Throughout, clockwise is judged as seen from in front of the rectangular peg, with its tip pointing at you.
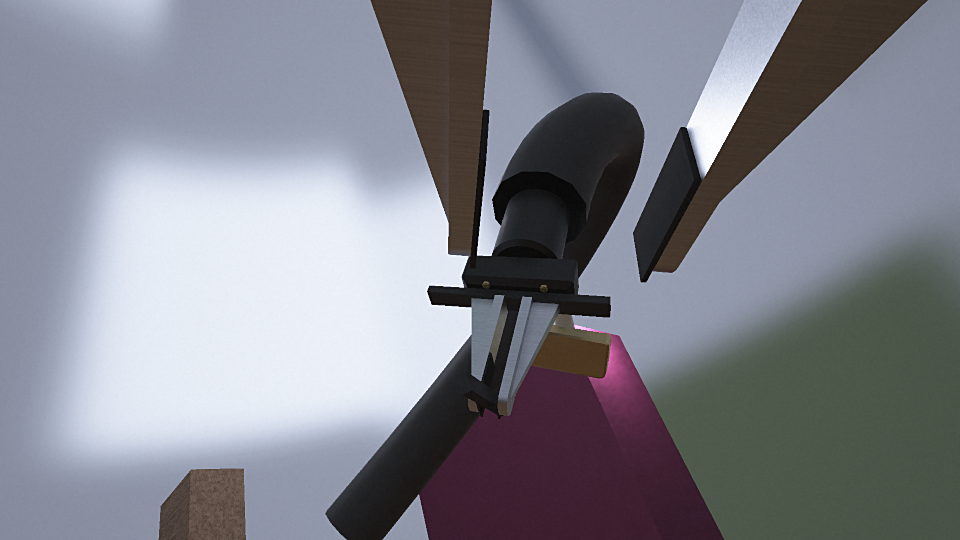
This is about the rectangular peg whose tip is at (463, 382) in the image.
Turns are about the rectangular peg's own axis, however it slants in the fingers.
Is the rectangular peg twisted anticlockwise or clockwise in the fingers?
anticlockwise
